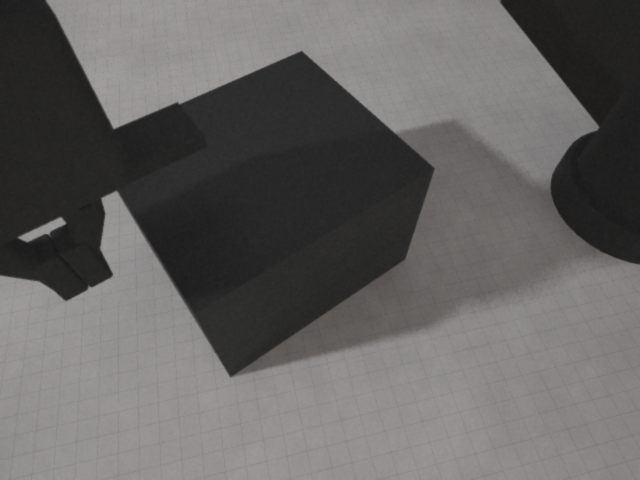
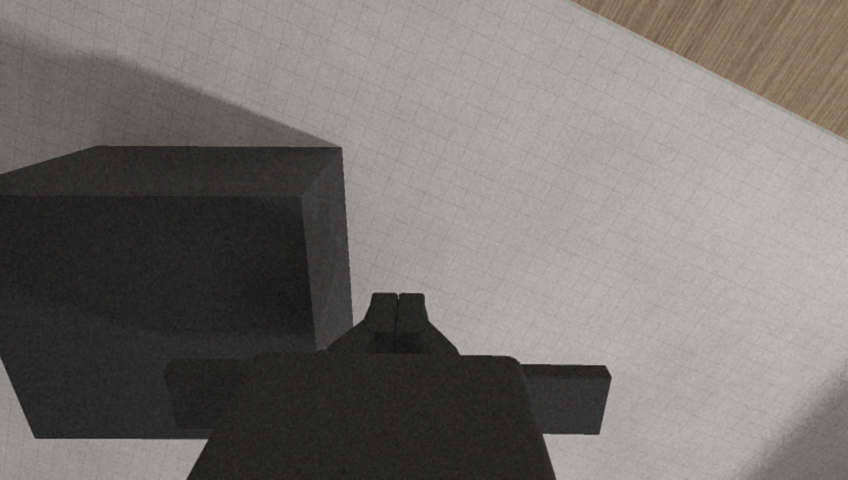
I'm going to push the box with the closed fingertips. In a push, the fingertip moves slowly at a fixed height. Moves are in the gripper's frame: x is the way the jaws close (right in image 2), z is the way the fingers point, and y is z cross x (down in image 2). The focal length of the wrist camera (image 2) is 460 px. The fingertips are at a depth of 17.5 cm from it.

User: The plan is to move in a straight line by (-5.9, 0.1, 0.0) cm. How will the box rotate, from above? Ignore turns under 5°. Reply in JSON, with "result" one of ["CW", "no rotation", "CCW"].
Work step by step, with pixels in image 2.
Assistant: The push goes from (398, 306) to (242, 306).
In image 2, it goes mostly left.
The center of mass is at (201, 280). Projected to the push's height, it's at (177, 305).
The push's line passes through the center of mass.
Pushing left, through the center of mass, slides it with almost no turn.
Answer: {"result": "no rotation"}
